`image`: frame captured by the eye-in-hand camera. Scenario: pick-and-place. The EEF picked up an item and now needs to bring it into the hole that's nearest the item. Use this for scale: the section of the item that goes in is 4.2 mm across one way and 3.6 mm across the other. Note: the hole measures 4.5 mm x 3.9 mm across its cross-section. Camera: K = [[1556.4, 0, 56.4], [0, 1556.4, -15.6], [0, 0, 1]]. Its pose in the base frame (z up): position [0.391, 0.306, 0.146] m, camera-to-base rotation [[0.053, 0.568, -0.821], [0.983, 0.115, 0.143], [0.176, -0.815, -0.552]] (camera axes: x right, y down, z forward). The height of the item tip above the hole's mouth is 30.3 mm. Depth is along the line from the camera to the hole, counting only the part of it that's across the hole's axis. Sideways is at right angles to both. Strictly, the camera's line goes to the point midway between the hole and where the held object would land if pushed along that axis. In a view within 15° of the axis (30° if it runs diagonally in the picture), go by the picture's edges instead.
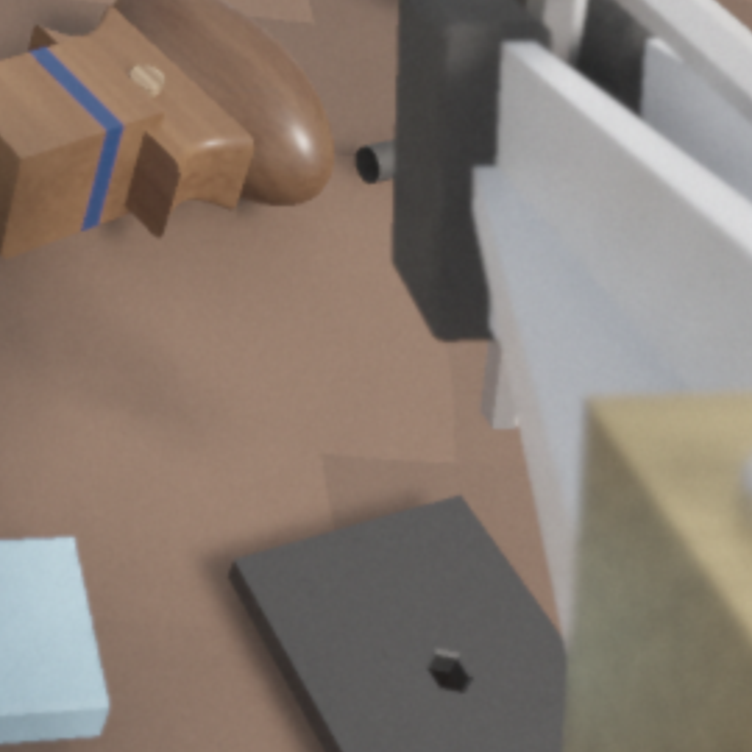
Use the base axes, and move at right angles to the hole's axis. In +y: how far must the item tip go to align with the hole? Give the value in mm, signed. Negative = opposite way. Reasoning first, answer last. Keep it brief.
Move right ≈ 6.9 mm, along [0.60, 0.80, 0.00]
Move away from the camera ≈ -5.3 mm, along [-0.80, 0.60, 0.00]
y: 6.9 × 0.8 + -5.3 × 0.6 = 2.3 mm
So: 2.3
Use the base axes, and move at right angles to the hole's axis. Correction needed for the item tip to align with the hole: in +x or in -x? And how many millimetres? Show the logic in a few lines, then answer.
Move right ≈ 6.9 mm, along [0.60, 0.80, 0.00]
Move away from the camera ≈ -5.3 mm, along [-0.80, 0.60, 0.00]
x: 6.9 × 0.6 + -5.3 × -0.8 = 8.4 mm
So: 8.4 mm +x
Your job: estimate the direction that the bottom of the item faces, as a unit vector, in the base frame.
[-0.13, 0.30, -0.95]
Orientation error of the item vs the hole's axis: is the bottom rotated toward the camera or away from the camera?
away
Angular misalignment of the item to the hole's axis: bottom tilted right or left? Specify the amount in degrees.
9° right
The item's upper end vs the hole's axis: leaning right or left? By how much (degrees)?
9° left
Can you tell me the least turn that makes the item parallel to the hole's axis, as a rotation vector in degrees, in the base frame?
[-17, -7, 0]
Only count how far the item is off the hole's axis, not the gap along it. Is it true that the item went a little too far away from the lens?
Yes
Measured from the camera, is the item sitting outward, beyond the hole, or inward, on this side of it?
Outward
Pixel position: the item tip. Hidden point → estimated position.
[501, 413]
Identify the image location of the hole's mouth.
[449, 670]
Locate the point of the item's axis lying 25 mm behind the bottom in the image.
[522, 256]
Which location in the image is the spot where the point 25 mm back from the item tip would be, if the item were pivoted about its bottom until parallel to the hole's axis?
[595, 228]
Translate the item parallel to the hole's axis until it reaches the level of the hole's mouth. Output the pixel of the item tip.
[408, 598]
